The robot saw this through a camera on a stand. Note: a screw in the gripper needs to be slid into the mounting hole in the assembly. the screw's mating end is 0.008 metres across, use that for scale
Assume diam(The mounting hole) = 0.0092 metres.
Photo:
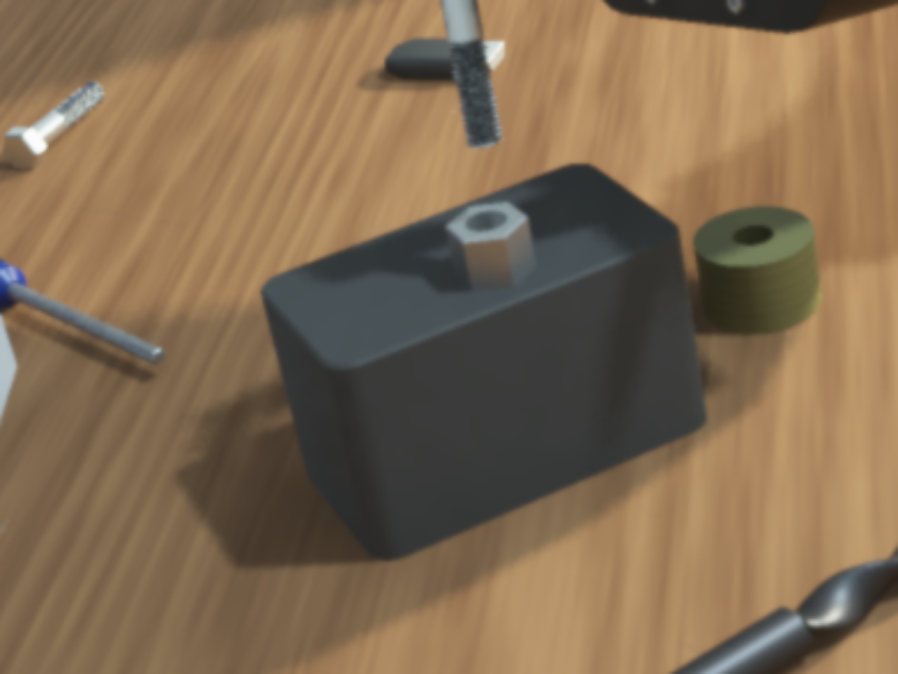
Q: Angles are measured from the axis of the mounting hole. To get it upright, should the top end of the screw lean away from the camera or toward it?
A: toward
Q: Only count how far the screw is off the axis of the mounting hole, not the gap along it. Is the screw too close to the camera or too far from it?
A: Too far
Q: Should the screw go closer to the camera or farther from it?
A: Closer
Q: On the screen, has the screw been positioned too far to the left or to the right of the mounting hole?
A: It has been positioned too far to the right.
